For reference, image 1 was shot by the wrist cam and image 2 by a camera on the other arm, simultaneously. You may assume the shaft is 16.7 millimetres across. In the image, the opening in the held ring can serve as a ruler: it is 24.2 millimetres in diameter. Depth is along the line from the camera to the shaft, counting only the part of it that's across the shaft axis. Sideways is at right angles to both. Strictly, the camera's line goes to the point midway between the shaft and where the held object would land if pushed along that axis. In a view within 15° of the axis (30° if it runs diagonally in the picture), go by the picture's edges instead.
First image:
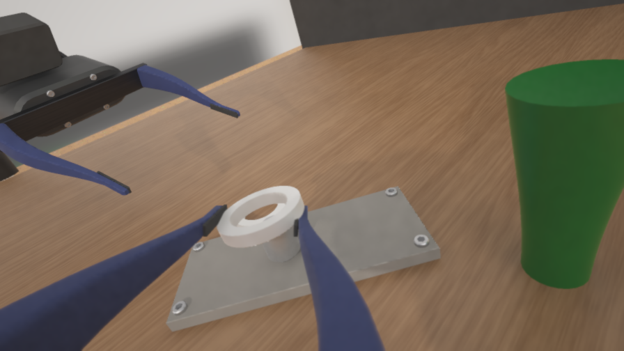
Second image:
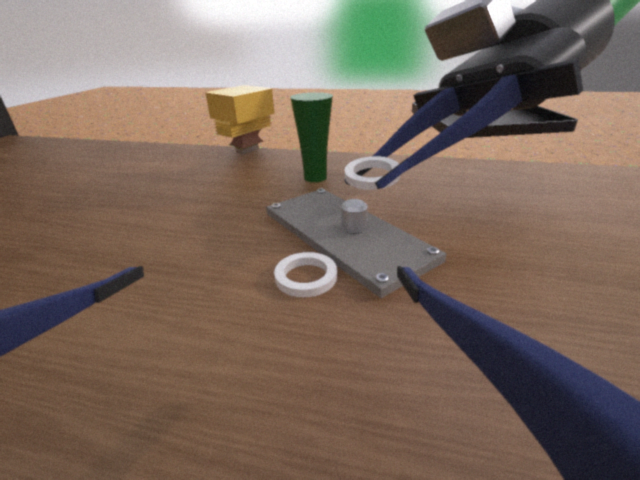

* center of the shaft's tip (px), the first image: (272, 223)
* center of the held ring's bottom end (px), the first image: (263, 219)
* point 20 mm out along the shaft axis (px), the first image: (258, 187)
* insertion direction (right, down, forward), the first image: [0.26, 0.84, 0.48]
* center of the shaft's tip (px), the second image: (354, 203)
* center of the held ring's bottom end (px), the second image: (372, 176)
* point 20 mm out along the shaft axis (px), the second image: (354, 173)
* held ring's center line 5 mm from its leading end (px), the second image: (372, 169)
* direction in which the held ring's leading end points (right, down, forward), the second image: [0.09, 0.80, 0.59]
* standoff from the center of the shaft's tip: 13.7 mm
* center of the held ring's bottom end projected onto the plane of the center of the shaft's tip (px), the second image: (371, 196)
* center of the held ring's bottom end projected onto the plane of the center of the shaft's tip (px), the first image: (274, 244)
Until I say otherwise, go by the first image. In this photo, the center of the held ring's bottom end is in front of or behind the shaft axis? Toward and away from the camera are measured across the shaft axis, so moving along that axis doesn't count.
in front
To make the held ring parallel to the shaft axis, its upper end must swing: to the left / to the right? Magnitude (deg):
1° right
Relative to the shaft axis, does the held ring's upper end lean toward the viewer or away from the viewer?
away
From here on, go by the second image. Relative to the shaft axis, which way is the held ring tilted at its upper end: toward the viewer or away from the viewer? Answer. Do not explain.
toward
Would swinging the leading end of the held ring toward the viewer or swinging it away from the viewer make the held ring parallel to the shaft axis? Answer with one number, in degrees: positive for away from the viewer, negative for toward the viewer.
-6
